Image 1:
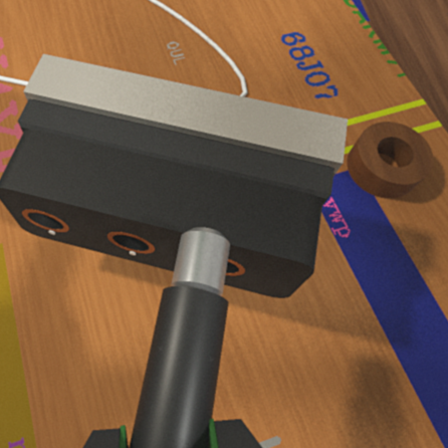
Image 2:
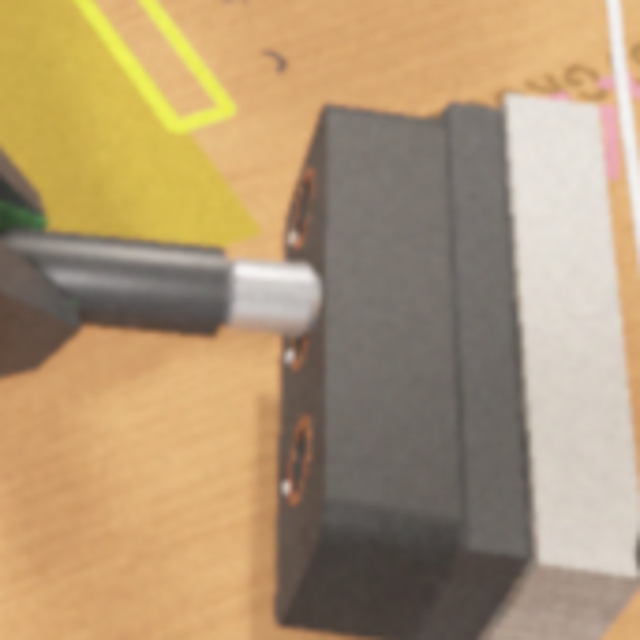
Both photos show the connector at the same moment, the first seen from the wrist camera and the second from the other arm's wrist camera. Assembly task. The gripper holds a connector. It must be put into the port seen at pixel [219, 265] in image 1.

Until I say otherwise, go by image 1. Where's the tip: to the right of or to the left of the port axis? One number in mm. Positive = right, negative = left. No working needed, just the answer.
-4.9
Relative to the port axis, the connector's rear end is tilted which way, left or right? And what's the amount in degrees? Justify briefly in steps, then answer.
Tip at (206, 234)
30 mm back along its center line: (180, 380)
If it were straight, that would be at (171, 378)
The difference has a component of 9.5 px right
At about 5.37 px/mm, that's 9.5 / 5.37 = 1.8 mm
Its rear end leans asin(1.8 / 30) = 3° that way, so its tip points left
=> right, 3 degrees
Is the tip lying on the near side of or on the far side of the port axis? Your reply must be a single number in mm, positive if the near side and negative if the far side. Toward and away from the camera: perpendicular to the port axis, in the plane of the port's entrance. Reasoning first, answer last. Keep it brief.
Image 1: tip at (206, 234), port at (219, 265)
Image 2: tip at (314, 301), port at (299, 460)
Let g be the gap along the axis, d the offset away from image 1's camera, and s the offset to the right in image 1
s ≈ -4.9 mm
In image 1 it looks -5.8 mm out along the axis: 0.94 g + 0.33 d + 0.01 s = -5.8
In image 2 it looks -23.3 mm across the axis (down is positive): 0.59 d + 0.81 s = -23.3
Solving: g = 5.4 mm, d = -32.8 mm
=> 32.8
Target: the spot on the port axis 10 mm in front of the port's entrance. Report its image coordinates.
(212, 299)
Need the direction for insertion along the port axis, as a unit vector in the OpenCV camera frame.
[0.26, -0.87, 0.43]
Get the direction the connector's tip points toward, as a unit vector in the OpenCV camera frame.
[0.20, -0.88, 0.44]
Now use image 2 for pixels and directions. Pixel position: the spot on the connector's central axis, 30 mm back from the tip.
(110, 282)
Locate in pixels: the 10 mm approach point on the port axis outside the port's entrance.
(236, 451)
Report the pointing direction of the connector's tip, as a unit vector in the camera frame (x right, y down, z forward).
[1.00, 0.09, -0.01]
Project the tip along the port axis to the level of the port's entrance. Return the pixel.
(350, 306)
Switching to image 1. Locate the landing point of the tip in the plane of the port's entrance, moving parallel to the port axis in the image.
(211, 213)
